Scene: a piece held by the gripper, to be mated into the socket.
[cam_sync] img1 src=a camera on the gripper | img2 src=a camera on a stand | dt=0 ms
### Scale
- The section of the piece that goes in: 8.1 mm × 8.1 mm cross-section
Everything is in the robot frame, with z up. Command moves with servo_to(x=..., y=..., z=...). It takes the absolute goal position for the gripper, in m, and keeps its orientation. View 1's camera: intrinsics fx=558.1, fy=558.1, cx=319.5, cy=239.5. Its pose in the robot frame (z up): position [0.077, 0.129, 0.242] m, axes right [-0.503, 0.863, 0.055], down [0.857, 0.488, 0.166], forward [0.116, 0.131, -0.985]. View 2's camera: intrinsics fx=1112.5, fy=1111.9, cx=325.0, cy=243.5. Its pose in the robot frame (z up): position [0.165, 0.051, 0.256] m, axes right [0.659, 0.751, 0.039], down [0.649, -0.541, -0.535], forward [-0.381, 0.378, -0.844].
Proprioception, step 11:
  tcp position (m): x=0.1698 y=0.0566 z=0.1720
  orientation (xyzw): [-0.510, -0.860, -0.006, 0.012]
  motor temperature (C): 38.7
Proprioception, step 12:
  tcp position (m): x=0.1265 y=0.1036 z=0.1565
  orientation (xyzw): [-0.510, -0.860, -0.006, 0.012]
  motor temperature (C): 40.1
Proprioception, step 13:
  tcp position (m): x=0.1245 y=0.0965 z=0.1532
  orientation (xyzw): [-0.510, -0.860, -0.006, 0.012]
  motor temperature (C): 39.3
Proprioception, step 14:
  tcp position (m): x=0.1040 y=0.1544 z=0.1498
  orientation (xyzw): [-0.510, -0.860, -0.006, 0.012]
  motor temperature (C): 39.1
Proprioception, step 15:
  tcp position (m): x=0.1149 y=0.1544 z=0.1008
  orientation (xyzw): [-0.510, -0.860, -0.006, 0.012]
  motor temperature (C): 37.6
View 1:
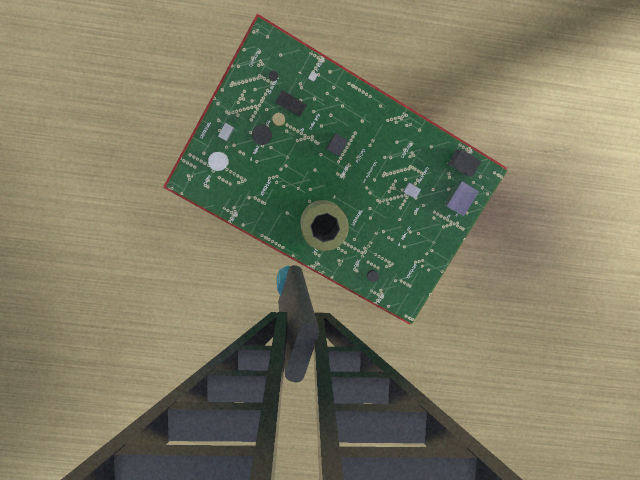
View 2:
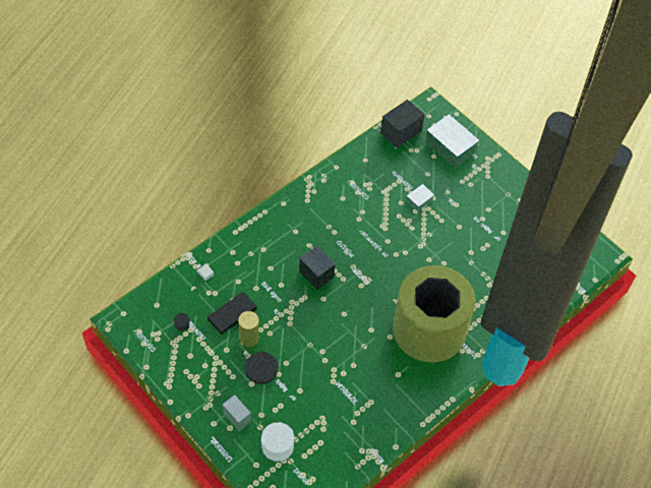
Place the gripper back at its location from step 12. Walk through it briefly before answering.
Now at x=0.1149 y=0.1544 z=0.1008
Move by x=0.0116 y=-0.0508 z=0.0557
x: 0.1149 + 0.0116 = 0.1265
y: 0.1544 - 0.0508 = 0.1036
z: 0.1008 + 0.0557 = 0.1565
So: servo_to(x=0.1265, y=0.1036, z=0.1565)
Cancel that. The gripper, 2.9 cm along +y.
servo_to(x=0.1149, y=0.1834, z=0.1008)
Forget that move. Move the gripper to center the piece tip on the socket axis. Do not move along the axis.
servo_to(x=0.0932, y=0.1570, z=0.1008)
